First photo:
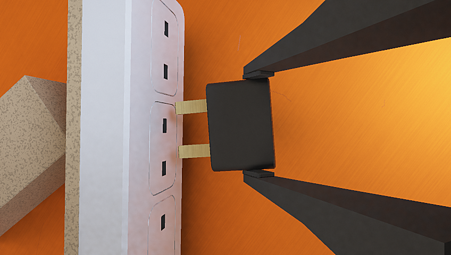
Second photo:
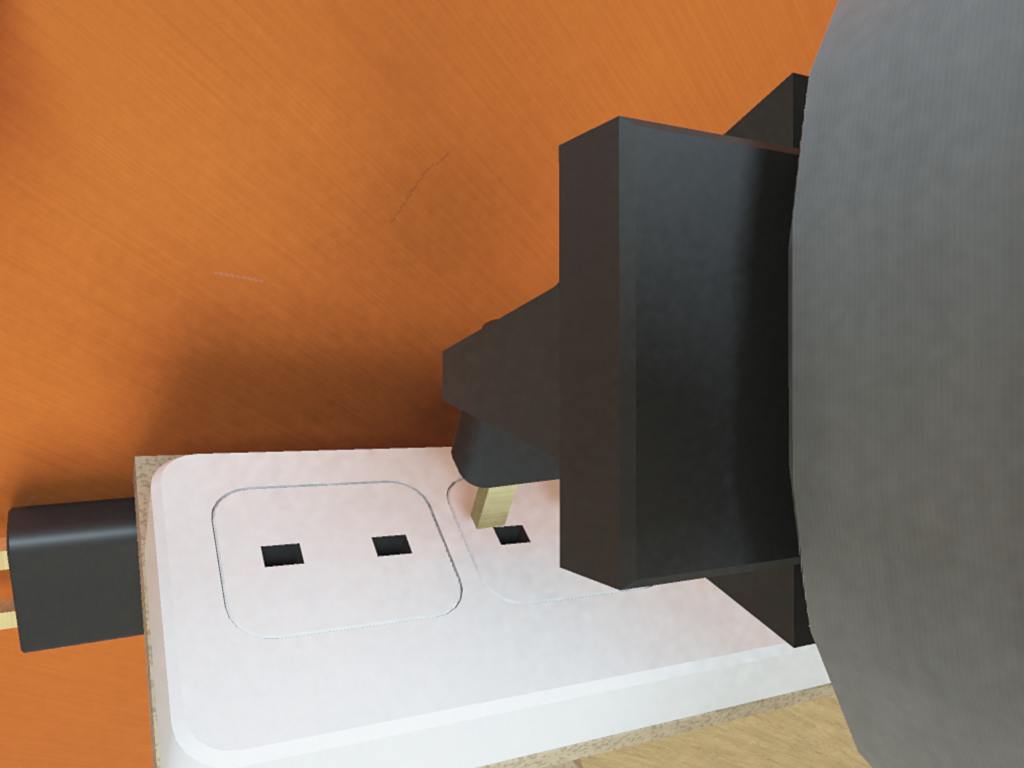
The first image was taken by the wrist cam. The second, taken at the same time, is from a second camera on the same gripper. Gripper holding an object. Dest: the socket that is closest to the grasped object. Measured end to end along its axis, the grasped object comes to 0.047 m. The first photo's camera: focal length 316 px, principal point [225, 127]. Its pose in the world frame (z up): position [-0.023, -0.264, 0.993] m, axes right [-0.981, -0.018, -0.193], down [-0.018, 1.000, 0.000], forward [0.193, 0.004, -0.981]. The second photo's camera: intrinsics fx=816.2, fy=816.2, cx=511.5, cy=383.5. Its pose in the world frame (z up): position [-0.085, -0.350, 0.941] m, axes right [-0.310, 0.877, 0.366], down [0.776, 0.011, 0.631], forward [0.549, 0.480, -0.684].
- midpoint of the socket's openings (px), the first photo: [164, 147]
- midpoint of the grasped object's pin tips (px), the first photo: [177, 130]
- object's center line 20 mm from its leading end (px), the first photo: [216, 127]
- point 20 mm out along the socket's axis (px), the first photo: [201, 148]
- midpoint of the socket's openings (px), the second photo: [554, 531]
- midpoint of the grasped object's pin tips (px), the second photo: [533, 515]
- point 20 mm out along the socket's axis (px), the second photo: [586, 467]
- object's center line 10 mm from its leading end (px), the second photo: [545, 482]
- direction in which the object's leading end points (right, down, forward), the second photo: [-0.23, 0.78, 0.59]
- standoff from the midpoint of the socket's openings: 7.6 mm
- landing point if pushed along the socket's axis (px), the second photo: [522, 538]
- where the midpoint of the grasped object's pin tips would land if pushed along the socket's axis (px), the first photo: [163, 129]
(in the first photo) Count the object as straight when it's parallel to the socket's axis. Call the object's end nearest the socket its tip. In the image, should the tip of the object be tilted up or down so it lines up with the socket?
up
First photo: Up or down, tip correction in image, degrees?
Up 5°
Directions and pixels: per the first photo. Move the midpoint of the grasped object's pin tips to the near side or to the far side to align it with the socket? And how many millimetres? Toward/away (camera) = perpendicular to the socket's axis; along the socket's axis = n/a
1.8 mm to the far side
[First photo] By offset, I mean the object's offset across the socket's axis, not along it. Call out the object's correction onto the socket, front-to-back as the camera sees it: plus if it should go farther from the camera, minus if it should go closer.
+1.8 mm
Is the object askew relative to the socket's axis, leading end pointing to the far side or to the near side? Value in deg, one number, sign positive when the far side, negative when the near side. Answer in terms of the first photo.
0
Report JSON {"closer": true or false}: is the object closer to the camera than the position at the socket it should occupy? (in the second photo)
{"closer": true}
